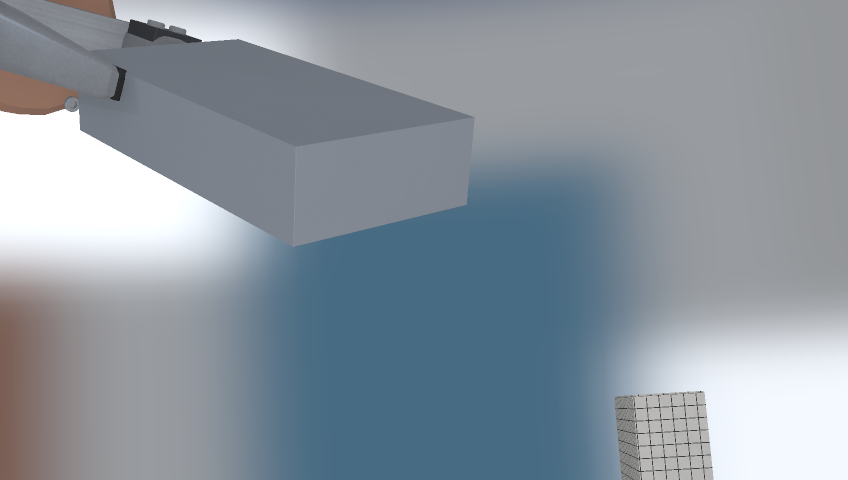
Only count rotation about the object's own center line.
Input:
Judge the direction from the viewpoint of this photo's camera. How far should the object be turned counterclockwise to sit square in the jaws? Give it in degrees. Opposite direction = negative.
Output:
-17

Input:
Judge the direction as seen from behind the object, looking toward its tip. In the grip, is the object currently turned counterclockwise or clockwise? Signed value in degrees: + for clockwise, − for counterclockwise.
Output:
17

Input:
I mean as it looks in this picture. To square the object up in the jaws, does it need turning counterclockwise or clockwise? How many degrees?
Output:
Clockwise, 17°
